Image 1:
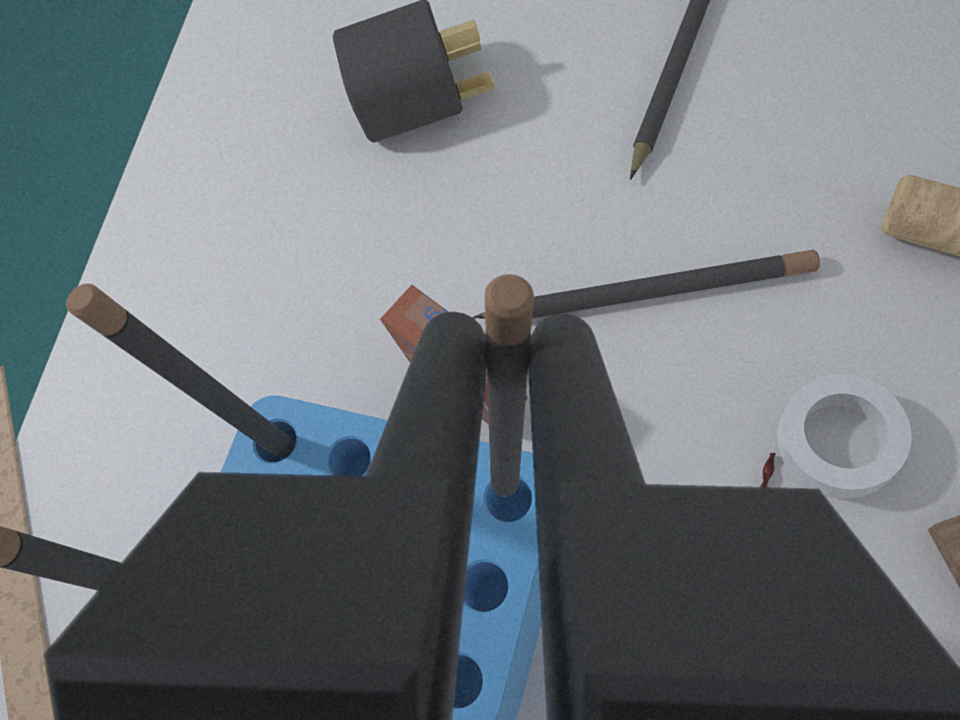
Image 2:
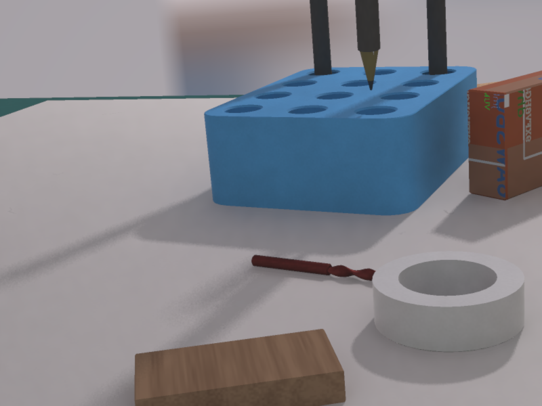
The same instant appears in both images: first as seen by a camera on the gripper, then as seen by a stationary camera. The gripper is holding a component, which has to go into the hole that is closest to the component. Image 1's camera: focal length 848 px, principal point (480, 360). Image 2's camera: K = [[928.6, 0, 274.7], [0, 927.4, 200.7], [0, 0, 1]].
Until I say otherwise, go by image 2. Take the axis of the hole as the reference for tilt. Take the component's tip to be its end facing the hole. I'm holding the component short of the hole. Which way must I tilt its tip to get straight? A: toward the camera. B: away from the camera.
A

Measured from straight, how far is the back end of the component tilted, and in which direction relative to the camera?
10°, toward the camera

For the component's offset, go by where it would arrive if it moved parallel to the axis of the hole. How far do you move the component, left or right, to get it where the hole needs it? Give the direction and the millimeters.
1.3 mm right

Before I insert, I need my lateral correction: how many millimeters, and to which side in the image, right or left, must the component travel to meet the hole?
1.3 mm, right
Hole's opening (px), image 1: (508, 498)
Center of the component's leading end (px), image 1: (504, 496)
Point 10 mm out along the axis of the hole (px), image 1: (502, 489)
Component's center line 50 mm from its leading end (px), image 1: (505, 440)
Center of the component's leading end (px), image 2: (371, 89)
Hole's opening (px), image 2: (375, 110)
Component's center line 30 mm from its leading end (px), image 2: (366, 5)
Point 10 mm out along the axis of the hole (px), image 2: (374, 81)
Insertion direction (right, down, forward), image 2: [0.08, 0.96, 0.28]
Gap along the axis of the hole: 7.3 mm
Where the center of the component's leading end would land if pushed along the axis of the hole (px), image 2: (372, 110)
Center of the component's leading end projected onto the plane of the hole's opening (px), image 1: (508, 502)
